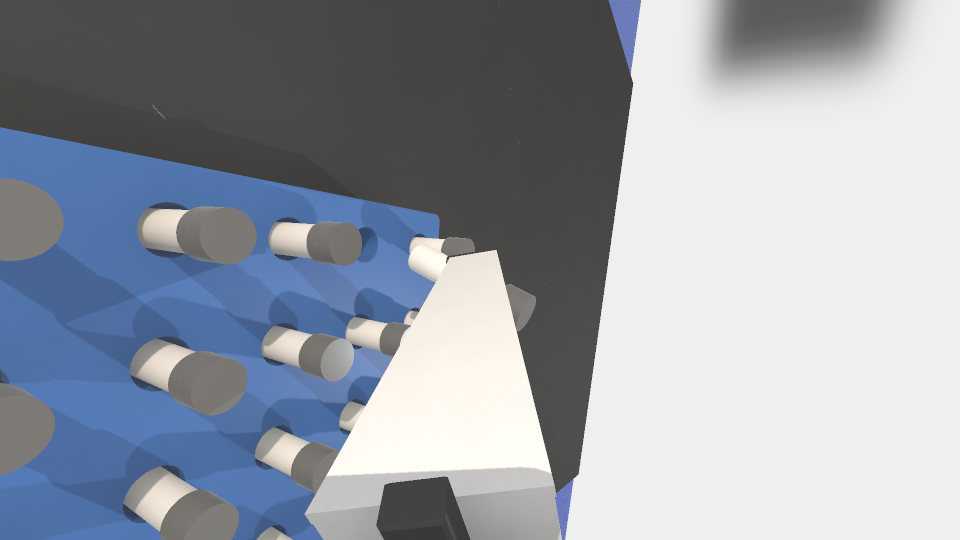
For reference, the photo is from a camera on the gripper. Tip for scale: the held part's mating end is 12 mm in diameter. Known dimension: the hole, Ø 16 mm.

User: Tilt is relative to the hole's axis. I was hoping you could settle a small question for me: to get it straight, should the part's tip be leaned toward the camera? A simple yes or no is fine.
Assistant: No
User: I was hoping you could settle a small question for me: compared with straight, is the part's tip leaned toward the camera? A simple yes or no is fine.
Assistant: Yes
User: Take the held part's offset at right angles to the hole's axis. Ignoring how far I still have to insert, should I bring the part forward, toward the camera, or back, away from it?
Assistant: I should bring it forward.
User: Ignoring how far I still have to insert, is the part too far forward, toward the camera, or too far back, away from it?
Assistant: It's too far back.
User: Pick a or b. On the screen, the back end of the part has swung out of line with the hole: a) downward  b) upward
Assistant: a
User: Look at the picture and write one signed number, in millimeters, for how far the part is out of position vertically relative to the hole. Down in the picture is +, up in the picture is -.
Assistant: +2.8 mm
